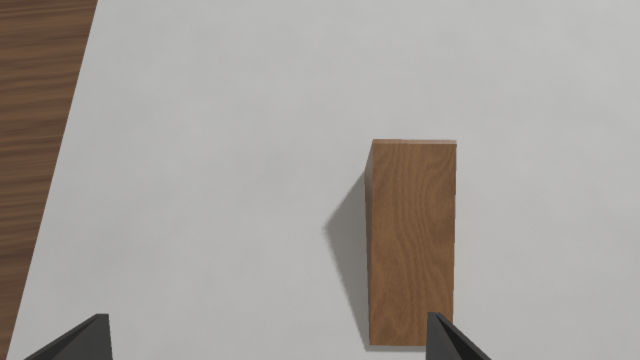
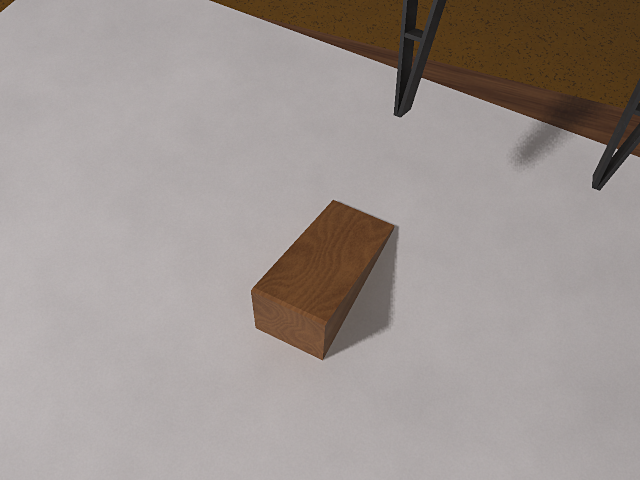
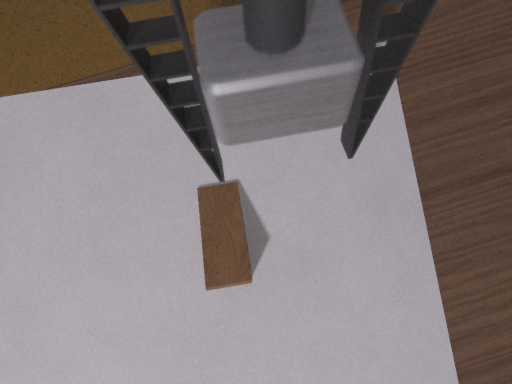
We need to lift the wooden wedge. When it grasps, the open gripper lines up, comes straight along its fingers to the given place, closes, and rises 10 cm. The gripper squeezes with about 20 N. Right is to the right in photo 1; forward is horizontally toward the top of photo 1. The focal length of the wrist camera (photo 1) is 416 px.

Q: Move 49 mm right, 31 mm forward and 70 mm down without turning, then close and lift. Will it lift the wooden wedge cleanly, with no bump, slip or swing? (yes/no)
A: yes
